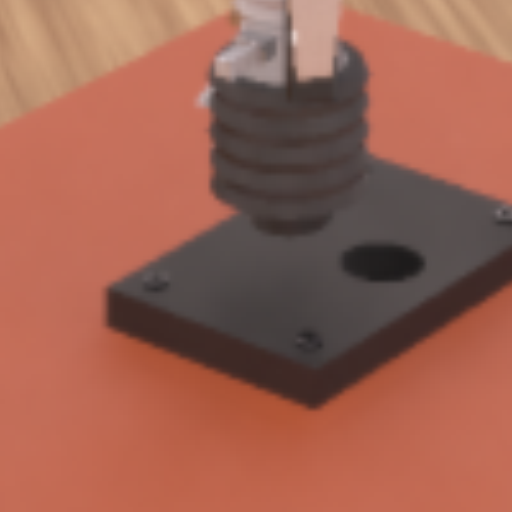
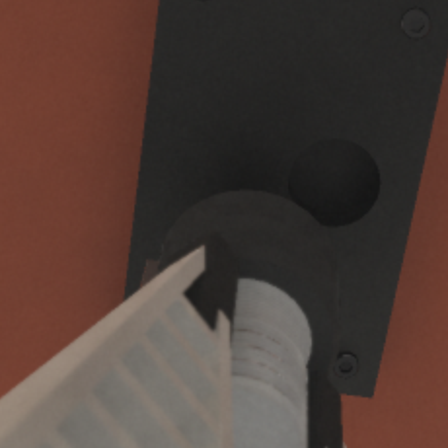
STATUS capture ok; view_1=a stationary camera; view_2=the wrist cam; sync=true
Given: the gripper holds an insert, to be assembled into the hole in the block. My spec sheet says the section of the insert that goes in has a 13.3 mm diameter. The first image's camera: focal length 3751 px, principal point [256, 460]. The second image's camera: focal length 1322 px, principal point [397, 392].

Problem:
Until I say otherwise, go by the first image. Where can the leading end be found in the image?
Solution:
[289, 218]

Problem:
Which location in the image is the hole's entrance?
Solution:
[382, 262]

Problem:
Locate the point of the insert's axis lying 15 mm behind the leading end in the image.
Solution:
[289, 131]

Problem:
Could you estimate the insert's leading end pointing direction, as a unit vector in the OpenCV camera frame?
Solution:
[0.01, 0.86, 0.51]

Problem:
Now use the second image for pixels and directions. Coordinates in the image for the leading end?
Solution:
[250, 257]

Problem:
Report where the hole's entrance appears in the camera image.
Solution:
[334, 183]

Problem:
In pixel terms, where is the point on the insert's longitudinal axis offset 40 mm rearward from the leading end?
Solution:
[236, 392]

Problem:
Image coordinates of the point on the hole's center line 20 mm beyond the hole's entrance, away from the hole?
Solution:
[342, 233]

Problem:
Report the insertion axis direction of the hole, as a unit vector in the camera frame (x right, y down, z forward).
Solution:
[-0.10, -0.47, 0.88]

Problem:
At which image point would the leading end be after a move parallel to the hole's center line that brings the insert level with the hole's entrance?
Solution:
[250, 236]

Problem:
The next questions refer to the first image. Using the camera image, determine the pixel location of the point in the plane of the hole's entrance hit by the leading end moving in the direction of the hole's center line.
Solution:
[288, 264]

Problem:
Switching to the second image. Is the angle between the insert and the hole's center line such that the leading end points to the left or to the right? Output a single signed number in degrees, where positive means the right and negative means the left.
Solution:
2

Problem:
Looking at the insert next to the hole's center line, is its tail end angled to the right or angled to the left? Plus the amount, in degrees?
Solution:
Left, 2°

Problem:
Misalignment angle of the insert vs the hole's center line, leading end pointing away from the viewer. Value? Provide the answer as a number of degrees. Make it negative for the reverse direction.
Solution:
-1

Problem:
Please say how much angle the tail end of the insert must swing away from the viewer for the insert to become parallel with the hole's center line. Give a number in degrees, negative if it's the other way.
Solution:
-1

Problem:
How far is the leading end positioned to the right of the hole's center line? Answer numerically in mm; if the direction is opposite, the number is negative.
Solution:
-13

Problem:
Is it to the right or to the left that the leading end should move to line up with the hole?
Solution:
Right

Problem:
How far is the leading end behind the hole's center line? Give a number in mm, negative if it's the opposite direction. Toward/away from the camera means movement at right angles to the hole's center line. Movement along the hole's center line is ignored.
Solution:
7

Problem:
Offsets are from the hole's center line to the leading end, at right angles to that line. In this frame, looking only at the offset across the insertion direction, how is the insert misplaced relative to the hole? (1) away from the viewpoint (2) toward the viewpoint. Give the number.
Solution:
1

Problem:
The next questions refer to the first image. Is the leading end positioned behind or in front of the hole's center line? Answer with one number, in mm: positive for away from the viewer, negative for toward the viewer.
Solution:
-2

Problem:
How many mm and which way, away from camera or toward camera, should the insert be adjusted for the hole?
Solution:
2 mm away from the camera.
